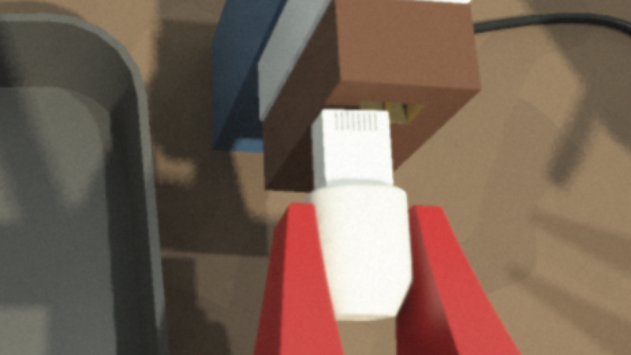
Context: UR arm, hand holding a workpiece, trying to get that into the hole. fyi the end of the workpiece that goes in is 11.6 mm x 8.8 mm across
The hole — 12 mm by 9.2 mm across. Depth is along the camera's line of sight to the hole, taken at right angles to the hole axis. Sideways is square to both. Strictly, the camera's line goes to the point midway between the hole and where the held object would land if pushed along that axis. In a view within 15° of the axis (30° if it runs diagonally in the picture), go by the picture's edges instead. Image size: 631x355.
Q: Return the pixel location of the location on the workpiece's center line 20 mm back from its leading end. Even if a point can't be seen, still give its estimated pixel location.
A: [354, 222]
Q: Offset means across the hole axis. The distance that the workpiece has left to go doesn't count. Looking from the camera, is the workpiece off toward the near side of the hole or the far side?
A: Near side
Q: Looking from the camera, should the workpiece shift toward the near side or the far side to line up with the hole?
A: Far side
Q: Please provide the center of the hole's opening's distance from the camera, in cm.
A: 14.5 cm
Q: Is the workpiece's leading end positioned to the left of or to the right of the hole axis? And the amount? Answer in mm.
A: Left, 6.4 mm
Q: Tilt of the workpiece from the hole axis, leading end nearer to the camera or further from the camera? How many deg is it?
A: Nearer, 6°
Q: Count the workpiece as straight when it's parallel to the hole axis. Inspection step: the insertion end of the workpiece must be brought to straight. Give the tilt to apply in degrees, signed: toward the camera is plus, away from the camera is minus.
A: -6°
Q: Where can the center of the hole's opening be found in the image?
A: [385, 112]
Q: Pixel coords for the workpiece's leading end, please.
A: [348, 117]
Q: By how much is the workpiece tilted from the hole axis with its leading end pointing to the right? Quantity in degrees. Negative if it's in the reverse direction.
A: 1
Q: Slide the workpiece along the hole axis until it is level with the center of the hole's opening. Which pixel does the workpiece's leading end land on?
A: [347, 105]
